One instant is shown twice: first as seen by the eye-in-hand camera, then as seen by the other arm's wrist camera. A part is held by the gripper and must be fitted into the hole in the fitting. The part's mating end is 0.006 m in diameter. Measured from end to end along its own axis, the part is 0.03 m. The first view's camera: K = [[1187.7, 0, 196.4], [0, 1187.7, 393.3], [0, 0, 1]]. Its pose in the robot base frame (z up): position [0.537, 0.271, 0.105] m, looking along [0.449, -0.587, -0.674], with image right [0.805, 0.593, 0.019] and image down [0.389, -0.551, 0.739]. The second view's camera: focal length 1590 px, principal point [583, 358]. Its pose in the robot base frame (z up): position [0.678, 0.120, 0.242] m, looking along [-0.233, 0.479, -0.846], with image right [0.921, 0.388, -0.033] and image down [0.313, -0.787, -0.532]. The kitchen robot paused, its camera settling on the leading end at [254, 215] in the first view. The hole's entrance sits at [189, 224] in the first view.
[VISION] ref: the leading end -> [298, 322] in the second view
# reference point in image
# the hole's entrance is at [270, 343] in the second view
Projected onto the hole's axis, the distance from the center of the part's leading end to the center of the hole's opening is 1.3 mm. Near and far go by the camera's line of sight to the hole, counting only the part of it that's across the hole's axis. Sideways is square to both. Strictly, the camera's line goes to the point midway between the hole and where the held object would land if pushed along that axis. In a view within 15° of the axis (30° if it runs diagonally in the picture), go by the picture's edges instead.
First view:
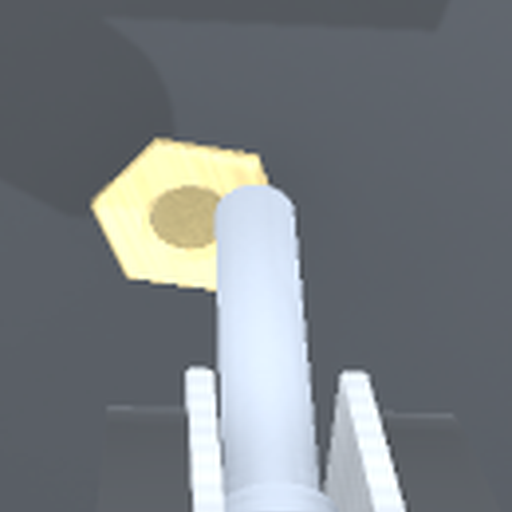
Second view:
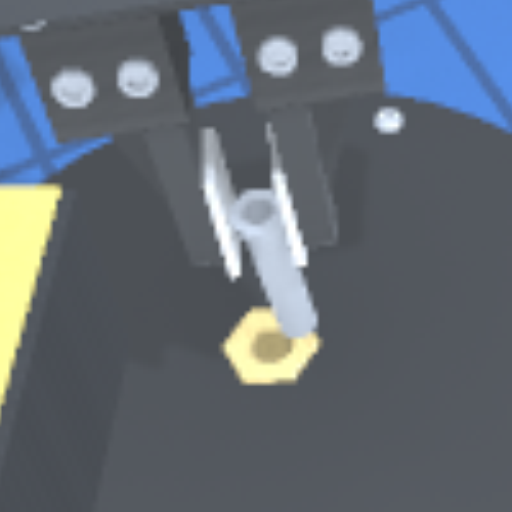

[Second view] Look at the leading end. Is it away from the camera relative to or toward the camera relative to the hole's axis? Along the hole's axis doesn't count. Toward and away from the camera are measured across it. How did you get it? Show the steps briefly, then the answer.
The second view: leading end at [298, 322], hole at [270, 343]
The first view: leading end at [254, 215], hole at [189, 224]
Let g be the gap along the axis, d the offset away from the second view's camera, and s the offset to the right in the second view
s ≈ 5.1 mm
In the second view it looks 1.7 mm out along the axis: 0.57 g + 0.82 d - 0.01 s = 1.7
In the first view it looks -0.6 mm out along the axis: 0.64 g - 0.77 d - 0.1 s = -0.6
Solving: g = 1.3 mm, d = 1.2 mm
=> Away
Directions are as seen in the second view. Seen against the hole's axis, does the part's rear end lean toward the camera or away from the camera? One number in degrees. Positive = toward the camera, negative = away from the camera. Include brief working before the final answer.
If it were straight, the part would be seen about 35° from end-on
It's seen about 34° from end-on
Its rear end leans 35 - 34 = 1° toward the camera, so its leading end points away from the camera
=> 1
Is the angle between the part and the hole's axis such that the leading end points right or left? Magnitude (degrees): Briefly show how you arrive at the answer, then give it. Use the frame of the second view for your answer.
Leading end at [298, 322]
30 mm back along its center line: [257, 212]
If it were straight, that would be at [258, 206]
The difference has a component of 3.0 px left
At about 7.12 px/mm, that's 3.0 / 7.12 = 0.4 mm
Its rear end leans asin(0.4 / 30) = 1° that way, so its leading end points right
=> Right, 1 deg
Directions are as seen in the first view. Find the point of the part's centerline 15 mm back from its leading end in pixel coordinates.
[263, 361]
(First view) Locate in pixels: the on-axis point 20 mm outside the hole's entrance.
[194, 417]
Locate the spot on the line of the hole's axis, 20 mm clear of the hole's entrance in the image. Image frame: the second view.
[243, 269]
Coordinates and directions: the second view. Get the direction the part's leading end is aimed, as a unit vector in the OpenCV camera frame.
[0.03, 0.50, 0.86]
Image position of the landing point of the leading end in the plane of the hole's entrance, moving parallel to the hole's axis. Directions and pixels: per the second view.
[299, 326]
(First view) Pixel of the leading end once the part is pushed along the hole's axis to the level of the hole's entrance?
[253, 204]
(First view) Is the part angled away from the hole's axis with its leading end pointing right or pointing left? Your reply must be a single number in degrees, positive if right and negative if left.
1
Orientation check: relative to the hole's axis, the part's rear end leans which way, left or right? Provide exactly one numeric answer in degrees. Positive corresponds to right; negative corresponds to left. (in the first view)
-1
